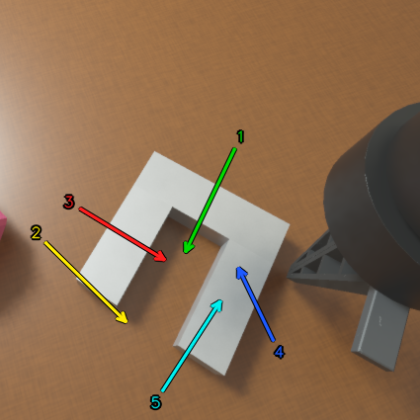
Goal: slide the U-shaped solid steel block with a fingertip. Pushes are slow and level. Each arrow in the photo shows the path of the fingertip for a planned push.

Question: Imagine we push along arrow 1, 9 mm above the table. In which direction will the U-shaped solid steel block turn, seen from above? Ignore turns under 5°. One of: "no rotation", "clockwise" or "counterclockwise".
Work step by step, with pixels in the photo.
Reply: The push goes from (234, 149) to (185, 251).
In the photo, it goes mostly down.
The center of mass is at (186, 246).
The push's line passes through the center of mass.
Pushing down, through the center of mass, slides it with almost no turn.
Answer: no rotation
